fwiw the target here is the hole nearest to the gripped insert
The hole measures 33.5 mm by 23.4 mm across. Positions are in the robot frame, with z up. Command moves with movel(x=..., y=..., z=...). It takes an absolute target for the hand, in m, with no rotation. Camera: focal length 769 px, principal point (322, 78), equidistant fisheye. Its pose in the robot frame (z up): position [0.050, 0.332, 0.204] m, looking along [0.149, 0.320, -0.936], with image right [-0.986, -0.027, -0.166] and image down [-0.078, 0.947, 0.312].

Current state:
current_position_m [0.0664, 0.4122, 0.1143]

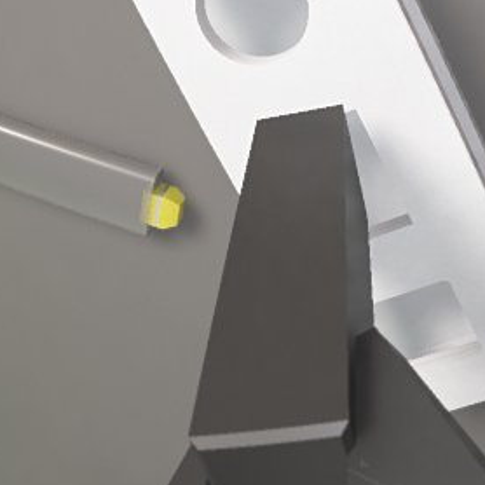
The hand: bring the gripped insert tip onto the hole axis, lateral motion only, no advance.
movel(x=0.0608, y=0.4207, z=0.1143)
